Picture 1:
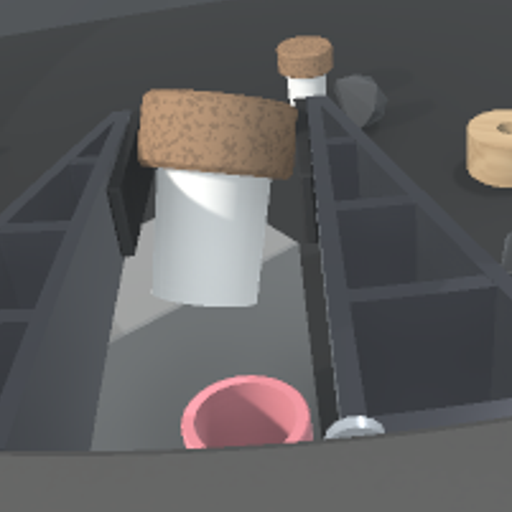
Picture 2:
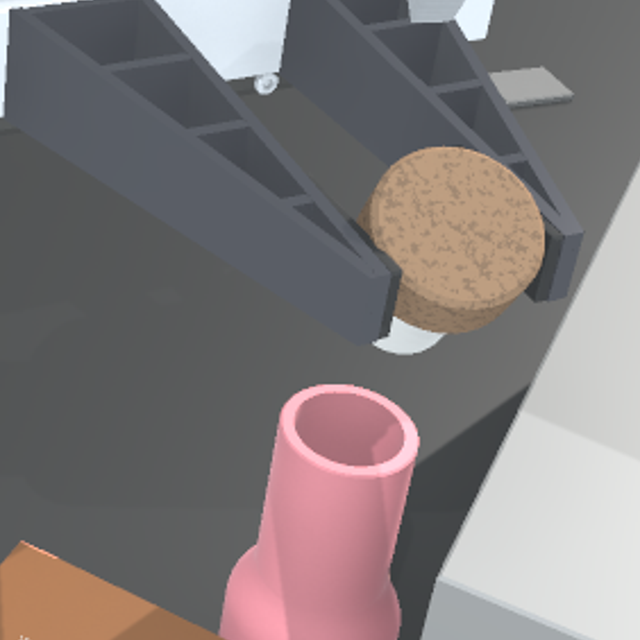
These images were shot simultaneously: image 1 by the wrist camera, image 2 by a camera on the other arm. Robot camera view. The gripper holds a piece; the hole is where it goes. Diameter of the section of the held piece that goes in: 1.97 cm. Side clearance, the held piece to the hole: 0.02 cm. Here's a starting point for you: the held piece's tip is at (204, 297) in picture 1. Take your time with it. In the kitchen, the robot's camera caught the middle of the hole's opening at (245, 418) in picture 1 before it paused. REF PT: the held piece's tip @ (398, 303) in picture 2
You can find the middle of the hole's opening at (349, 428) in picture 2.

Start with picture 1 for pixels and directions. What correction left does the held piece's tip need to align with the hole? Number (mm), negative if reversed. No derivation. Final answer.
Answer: -3.0

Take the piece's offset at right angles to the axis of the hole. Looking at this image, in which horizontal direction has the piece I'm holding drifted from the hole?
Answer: To the left.

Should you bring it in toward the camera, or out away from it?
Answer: In toward the camera

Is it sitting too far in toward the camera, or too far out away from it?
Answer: Too far out away from it

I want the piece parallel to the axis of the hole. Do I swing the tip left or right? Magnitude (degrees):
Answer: Right, 14 degrees

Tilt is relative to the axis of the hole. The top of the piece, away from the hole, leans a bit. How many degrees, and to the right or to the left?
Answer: 14° to the right

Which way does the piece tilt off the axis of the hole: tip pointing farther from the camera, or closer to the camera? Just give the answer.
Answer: Closer

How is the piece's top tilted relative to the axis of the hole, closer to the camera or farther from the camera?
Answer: Farther

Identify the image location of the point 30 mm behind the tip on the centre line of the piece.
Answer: (218, 128)

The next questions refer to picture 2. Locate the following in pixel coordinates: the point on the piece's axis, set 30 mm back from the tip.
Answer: (450, 236)

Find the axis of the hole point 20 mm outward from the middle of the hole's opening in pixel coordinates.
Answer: (366, 342)

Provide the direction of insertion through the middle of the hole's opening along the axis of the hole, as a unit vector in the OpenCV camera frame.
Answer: [-0.06, 0.86, 0.51]

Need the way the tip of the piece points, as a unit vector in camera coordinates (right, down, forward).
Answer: [-0.09, 0.46, 0.88]

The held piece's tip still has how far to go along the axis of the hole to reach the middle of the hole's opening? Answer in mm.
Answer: 29.3 mm

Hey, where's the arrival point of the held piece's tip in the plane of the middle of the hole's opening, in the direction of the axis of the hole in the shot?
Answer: (370, 431)

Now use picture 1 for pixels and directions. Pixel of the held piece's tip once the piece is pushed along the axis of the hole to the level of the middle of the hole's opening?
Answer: (228, 412)
